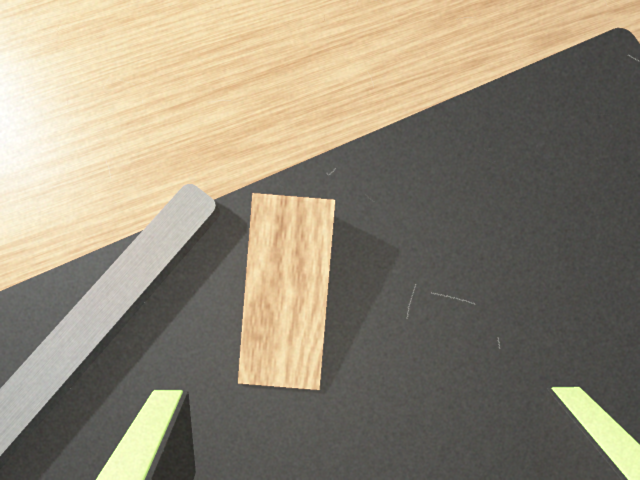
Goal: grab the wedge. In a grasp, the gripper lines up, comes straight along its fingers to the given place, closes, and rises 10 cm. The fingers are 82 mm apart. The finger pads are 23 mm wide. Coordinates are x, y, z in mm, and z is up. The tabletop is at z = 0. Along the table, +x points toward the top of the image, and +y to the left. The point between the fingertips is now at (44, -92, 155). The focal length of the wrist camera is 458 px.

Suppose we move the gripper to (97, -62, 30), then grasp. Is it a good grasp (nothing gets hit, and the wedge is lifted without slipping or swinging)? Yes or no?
No

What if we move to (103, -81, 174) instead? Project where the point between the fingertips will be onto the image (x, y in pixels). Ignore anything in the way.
(324, 168)
